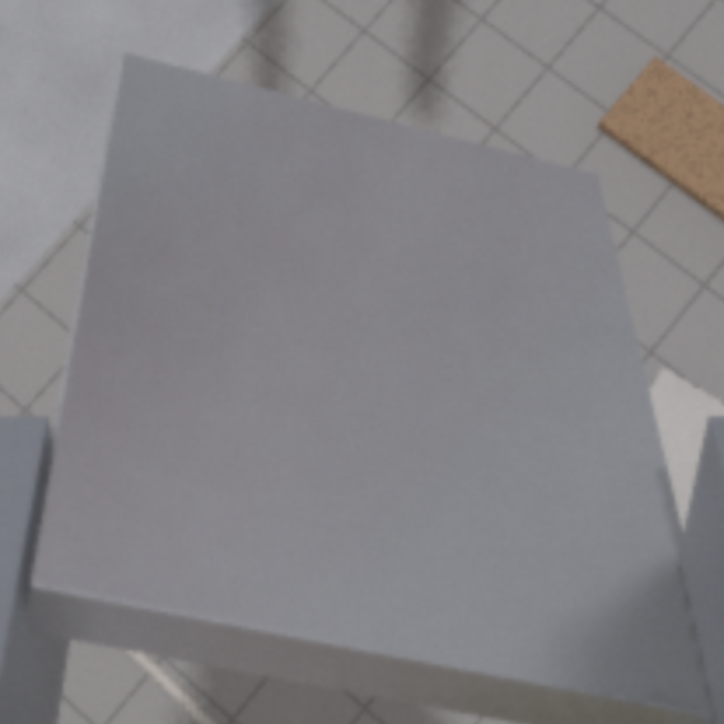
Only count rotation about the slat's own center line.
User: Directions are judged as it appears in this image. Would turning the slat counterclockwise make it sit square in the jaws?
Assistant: yes
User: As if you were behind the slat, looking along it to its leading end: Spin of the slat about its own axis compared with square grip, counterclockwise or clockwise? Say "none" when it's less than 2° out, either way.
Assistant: clockwise
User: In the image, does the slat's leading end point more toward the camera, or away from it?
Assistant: away
